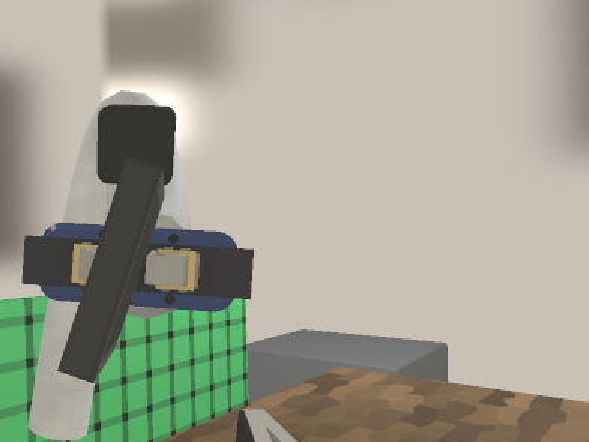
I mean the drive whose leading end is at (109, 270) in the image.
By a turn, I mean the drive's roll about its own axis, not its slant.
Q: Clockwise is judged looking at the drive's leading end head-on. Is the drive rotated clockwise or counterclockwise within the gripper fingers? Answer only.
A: clockwise
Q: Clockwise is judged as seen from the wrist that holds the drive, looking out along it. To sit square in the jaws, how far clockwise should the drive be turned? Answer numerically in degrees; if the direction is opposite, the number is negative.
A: +14.4
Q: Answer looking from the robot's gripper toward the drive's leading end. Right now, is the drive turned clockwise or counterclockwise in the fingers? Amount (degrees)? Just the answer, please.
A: 14.4 degrees counterclockwise
